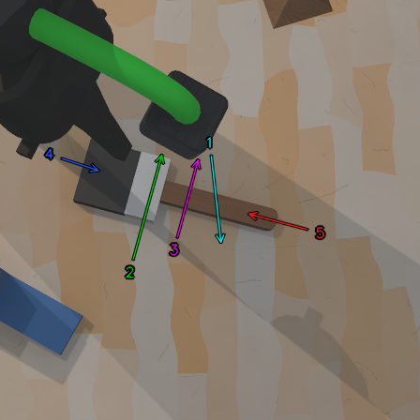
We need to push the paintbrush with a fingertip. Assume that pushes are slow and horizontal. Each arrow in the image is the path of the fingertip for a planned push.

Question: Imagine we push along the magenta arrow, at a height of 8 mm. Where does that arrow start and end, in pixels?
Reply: From (177, 237) to (197, 160)

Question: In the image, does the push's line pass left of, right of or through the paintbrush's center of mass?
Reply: Right of it

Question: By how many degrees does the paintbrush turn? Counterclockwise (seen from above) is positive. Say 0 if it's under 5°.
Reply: 36
